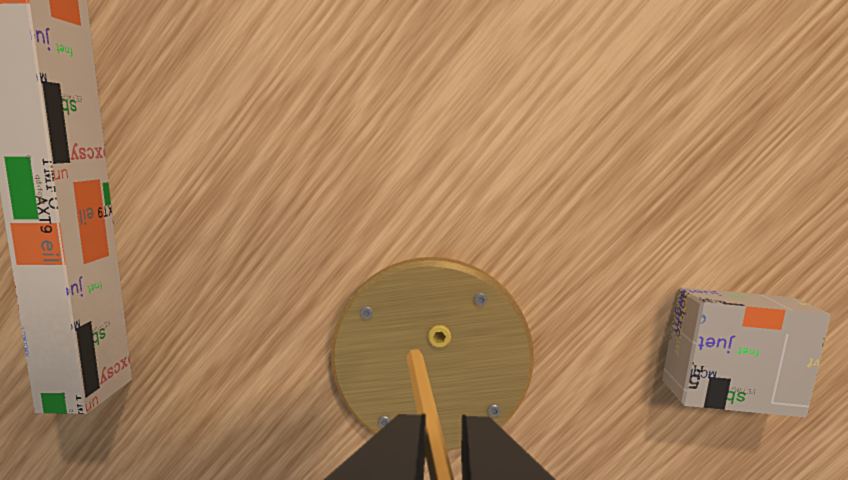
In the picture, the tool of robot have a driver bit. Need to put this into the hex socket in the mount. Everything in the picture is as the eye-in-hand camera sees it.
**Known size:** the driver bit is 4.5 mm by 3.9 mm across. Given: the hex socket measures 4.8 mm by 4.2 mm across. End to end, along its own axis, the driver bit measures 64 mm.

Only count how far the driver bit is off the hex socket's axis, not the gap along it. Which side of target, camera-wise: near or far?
Near.
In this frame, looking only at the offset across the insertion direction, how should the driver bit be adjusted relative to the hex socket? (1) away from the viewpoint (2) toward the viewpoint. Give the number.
1
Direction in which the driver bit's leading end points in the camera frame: [-0.12, -0.27, 0.96]
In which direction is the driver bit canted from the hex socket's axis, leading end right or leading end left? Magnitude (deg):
Left, 10°
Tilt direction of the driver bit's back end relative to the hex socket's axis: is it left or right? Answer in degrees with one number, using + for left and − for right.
-10
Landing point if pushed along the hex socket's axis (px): (421, 307)
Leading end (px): (414, 355)
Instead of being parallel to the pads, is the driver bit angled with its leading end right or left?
Left
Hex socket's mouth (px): (439, 337)
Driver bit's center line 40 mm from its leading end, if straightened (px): (402, 434)
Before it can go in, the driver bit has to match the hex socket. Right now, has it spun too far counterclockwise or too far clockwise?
clockwise
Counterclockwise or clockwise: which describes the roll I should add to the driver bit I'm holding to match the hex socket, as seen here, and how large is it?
Counterclockwise, 8°.
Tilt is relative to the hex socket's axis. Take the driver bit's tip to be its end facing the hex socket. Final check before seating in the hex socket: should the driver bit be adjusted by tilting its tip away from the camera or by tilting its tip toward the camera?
It should be adjusted by tilting its tip 4° away from the camera.
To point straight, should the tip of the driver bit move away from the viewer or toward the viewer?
away
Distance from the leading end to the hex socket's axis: 13 mm
